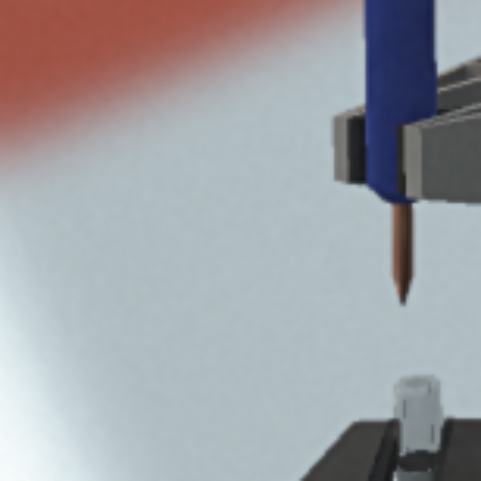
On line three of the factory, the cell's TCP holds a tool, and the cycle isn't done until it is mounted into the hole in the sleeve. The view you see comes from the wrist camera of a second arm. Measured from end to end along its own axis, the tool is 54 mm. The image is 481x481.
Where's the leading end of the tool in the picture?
[403, 305]
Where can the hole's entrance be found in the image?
[417, 382]
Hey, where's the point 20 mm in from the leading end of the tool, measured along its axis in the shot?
[401, 155]
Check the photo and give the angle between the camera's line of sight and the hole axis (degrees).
66.6°
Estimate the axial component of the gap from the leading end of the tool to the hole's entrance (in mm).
11.4 mm
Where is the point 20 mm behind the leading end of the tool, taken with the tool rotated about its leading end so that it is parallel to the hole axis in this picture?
[398, 153]
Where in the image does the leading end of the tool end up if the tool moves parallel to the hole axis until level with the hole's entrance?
[405, 390]
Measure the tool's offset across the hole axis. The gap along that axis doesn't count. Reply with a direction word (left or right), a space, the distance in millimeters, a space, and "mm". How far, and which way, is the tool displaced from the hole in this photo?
left 1.5 mm
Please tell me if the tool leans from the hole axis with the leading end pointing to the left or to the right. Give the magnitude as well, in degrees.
Left, 1.3°
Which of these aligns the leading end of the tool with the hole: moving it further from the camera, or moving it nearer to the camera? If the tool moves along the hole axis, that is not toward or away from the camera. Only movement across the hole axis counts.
Further
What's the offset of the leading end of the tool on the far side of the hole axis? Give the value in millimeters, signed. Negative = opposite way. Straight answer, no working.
-2.1
